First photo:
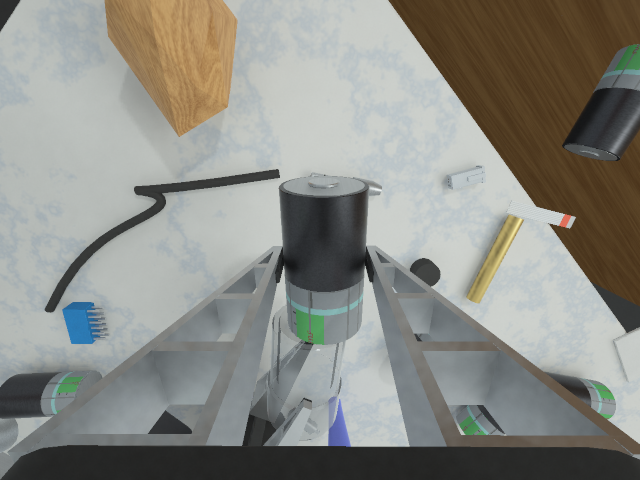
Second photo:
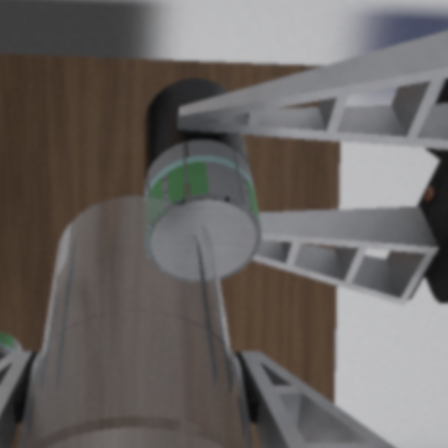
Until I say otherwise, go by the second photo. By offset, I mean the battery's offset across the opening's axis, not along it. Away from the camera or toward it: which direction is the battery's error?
Away from the camera.
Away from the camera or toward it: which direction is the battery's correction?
Toward the camera.
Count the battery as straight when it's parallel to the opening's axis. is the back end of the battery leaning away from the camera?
no
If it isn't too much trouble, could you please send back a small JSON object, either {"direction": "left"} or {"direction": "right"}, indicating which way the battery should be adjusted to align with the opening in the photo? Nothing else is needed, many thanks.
{"direction": "left"}
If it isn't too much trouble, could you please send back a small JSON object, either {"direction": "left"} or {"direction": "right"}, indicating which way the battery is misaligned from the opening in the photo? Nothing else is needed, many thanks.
{"direction": "right"}
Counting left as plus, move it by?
18.2 mm
